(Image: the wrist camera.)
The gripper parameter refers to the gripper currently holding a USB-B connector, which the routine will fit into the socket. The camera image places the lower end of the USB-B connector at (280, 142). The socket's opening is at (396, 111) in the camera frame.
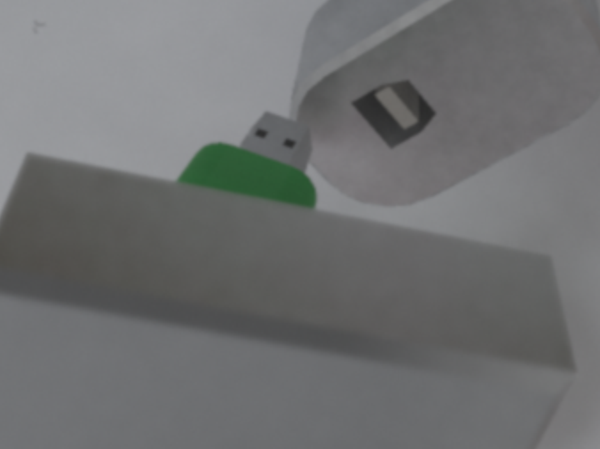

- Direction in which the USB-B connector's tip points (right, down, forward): [0.20, -0.37, 0.91]
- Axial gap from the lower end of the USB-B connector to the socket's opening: 5.2 mm
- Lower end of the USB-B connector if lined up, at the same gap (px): (395, 135)
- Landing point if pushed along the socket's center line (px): (285, 118)
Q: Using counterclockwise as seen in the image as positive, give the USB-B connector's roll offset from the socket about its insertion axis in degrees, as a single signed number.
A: 38.6
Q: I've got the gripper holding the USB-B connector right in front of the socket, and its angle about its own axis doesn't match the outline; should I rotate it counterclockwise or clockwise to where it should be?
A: Rotate it 38.6° clockwise.
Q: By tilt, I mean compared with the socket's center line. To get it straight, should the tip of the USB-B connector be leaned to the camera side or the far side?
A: Lean it 7.7° to the camera side.
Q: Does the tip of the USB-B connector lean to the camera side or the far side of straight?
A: It leans to the far side, by 7.7°.
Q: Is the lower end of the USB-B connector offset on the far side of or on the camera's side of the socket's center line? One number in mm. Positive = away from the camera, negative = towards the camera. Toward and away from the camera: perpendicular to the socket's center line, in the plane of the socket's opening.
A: 3.3
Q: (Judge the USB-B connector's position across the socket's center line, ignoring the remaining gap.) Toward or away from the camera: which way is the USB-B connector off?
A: Away from the camera
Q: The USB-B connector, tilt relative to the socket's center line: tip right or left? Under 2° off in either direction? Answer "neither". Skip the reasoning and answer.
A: Right
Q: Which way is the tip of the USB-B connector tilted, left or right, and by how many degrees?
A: Right, 8.9 degrees
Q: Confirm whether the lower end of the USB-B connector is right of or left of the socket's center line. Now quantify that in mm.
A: Left, 13.8 mm
